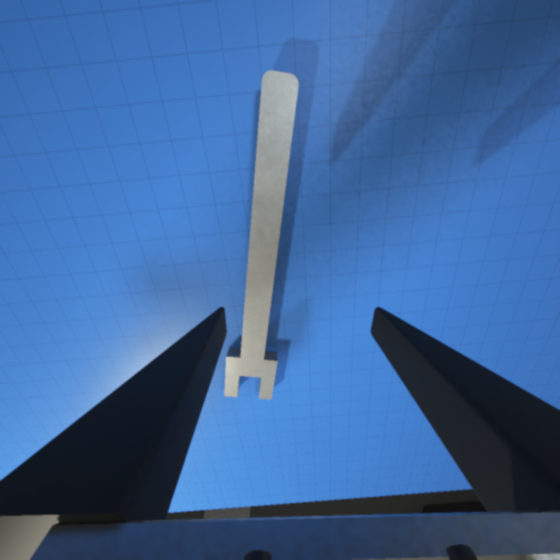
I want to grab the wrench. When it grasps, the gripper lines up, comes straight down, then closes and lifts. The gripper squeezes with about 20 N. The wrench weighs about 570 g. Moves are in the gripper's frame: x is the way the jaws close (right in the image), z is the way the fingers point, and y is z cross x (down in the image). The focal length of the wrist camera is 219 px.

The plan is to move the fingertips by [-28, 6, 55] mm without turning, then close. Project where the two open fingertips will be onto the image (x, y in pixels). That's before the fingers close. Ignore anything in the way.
[205, 289] and [308, 289]

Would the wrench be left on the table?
No.

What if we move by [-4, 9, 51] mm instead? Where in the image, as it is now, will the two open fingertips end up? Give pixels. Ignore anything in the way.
[235, 295] and [339, 295]

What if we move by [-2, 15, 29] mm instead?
[232, 316] and [348, 316]
